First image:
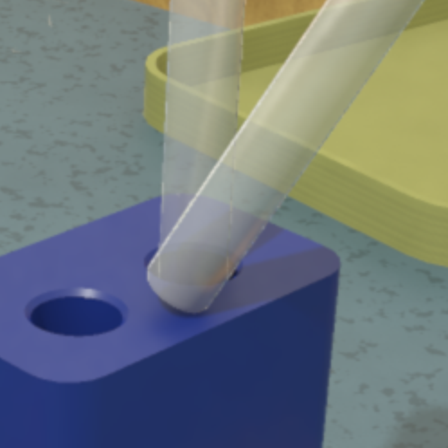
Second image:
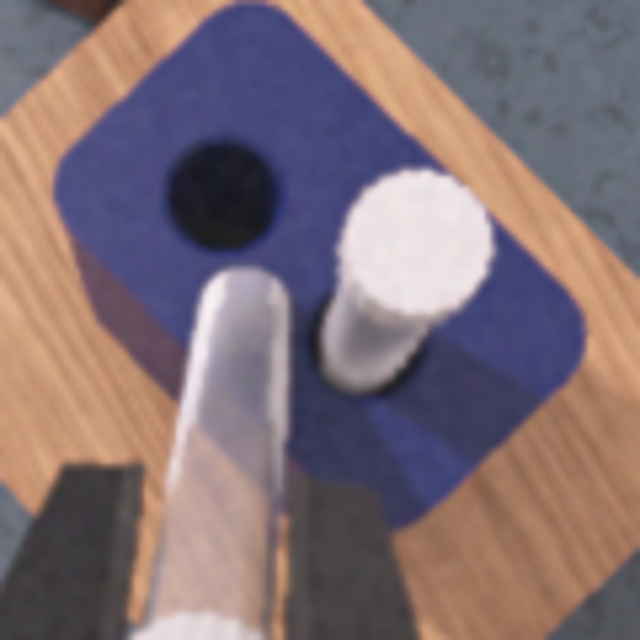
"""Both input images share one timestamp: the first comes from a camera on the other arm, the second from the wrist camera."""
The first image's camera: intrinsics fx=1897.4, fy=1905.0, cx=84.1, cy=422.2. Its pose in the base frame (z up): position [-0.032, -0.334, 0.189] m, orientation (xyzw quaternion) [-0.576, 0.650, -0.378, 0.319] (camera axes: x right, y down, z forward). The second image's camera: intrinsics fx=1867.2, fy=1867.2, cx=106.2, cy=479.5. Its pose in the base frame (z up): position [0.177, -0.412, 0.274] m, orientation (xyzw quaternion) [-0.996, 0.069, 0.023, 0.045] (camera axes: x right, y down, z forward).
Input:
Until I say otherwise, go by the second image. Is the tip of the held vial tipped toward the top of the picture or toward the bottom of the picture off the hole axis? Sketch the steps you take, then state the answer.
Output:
Tip at [245, 308]
50 mm back along its center line: [222, 500]
If it were straight, that would be at [259, 197]
The difference has a component of 291.1 px toward the bottom of the picture
At about 12.22 px/mm, that's 291.1 / 12.22 = 23.8 mm
Its back end leans asin(23.8 / 50) = 28° that way, so its tip points toward the top of the picture
Final answer: up
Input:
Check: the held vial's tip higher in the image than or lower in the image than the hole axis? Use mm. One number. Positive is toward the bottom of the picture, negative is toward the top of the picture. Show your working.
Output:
Tip at [245, 308], hole at [224, 194]
Gap along the axis ≈ 2.2 mm
Pushed straight in, it lands at [245, 311]
Its miss has a component of 117.2 px toward the bottom of the picture
Scale that way ≈ 9.12 px/mm
Offset = 117.2 / 9.12 = 12.9 mm
Final answer: 12.9
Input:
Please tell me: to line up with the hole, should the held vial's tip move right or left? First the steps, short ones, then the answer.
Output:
Tip at [245, 308], hole at [224, 194]
Gap along the axis ≈ 2.2 mm
Pushed straight in, it lands at [245, 311]
Its miss has a component of 20.1 px right
Scale that way ≈ 9.28 px/mm
Offset = 20.1 / 9.28 = 2.2 mm
Final answer: left
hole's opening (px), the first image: [76, 311]
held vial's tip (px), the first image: [175, 291]
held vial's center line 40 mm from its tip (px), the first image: [347, 41]
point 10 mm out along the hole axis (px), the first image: [78, 241]
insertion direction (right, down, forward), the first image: [-0.02, 0.86, 0.51]
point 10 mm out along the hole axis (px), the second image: [225, 171]
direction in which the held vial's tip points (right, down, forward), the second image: [0.11, -0.40, 0.91]
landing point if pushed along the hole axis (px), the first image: [174, 306]
